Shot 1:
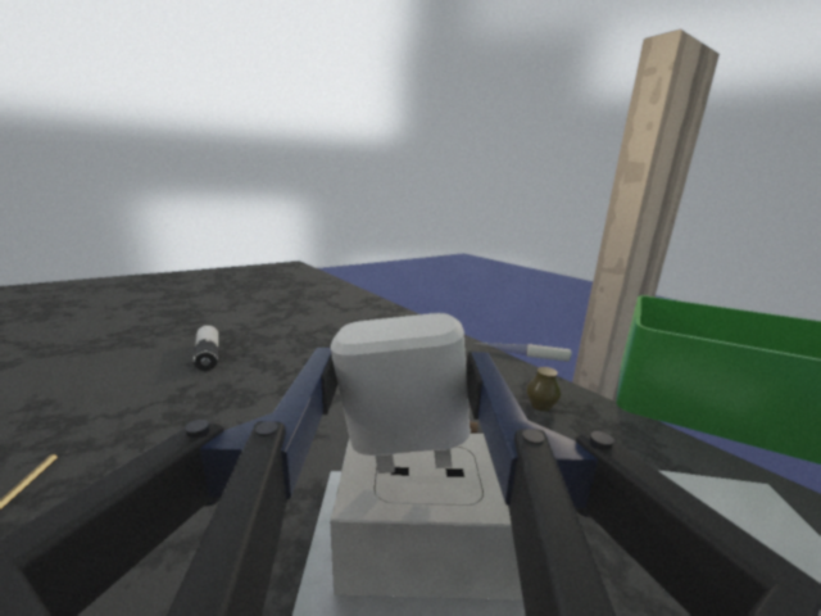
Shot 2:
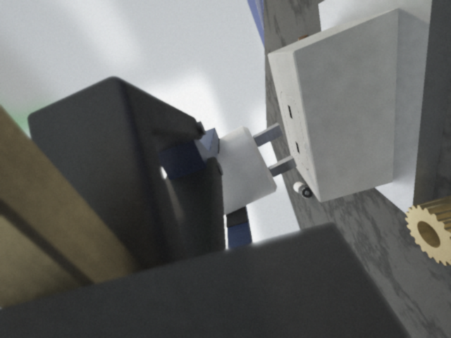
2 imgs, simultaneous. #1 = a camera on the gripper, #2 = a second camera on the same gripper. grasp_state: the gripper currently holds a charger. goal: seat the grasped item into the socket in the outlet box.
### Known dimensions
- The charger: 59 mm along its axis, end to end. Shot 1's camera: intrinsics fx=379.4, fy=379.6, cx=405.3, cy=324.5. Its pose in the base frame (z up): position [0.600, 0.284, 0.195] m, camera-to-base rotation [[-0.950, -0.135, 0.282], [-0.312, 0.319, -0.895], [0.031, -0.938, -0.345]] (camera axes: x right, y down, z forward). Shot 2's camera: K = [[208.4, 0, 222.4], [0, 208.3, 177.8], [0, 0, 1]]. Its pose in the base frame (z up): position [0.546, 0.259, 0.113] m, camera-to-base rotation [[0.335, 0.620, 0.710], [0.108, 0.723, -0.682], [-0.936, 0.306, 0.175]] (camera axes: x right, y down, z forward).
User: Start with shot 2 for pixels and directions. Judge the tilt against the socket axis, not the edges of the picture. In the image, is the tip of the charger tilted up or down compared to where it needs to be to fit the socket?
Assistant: up
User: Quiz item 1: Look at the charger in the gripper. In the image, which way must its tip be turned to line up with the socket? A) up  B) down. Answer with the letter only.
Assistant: B
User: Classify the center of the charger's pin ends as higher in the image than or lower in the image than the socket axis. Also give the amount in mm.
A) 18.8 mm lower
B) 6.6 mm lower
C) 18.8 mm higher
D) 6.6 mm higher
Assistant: B
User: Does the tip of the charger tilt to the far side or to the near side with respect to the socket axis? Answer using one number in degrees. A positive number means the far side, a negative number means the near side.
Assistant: -1
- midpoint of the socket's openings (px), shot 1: (427, 472)
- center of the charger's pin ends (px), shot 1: (415, 467)
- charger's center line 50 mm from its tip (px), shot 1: (399, 351)
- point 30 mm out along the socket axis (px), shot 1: (431, 407)
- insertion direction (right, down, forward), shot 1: [-0.03, 0.94, 0.35]
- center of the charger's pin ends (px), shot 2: (288, 145)
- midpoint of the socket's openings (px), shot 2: (294, 130)
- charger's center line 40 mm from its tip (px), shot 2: (225, 176)
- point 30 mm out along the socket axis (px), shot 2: (243, 148)
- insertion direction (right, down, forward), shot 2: [0.94, -0.31, -0.18]
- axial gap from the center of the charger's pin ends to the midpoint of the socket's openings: 5.7 mm
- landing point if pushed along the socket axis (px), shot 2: (298, 141)
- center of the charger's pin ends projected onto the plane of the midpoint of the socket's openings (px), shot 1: (414, 479)
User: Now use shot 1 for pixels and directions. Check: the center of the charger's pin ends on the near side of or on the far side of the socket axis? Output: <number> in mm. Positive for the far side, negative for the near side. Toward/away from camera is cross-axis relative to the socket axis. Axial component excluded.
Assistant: -4.8
